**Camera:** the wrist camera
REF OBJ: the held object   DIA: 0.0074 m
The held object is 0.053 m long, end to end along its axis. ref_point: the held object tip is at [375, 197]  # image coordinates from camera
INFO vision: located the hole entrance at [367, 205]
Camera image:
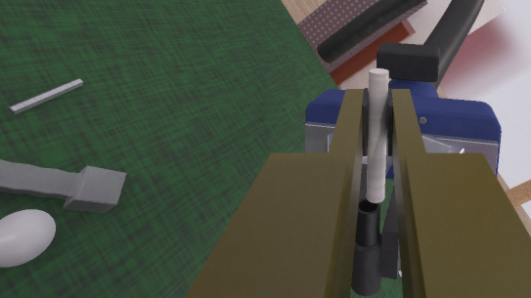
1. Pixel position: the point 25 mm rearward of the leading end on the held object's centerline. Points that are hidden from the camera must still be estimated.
[377, 140]
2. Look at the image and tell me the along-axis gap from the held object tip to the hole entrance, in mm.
4
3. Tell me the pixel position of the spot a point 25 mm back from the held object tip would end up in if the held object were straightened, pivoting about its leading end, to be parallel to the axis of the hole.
[377, 139]
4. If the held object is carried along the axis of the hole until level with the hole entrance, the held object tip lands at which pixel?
[375, 205]
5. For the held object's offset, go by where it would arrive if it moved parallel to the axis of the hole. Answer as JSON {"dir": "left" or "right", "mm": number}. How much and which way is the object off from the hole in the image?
{"dir": "right", "mm": 3}
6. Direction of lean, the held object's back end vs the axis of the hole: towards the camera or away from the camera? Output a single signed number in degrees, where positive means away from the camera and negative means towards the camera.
-1
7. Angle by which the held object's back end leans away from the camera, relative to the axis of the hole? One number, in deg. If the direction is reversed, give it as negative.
-1
